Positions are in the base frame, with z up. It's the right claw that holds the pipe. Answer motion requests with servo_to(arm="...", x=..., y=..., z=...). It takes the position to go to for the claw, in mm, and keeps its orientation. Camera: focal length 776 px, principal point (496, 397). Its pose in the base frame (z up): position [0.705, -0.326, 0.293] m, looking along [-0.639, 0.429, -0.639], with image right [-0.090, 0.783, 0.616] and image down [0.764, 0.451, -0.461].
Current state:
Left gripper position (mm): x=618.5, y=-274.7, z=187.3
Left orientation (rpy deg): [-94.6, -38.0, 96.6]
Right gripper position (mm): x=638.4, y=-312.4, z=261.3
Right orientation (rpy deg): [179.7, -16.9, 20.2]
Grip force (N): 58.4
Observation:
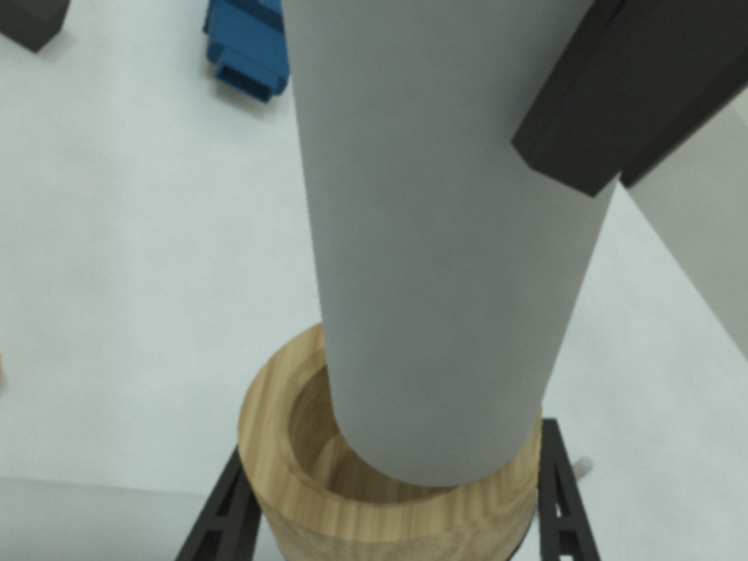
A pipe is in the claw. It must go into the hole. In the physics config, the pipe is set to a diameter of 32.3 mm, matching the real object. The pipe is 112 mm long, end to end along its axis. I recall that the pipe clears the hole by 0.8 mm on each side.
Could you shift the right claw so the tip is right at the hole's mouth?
servo_to(arm="right", x=638.6, y=-315.5, z=253.0)
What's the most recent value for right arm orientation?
[179.7, -16.9, 20.2]
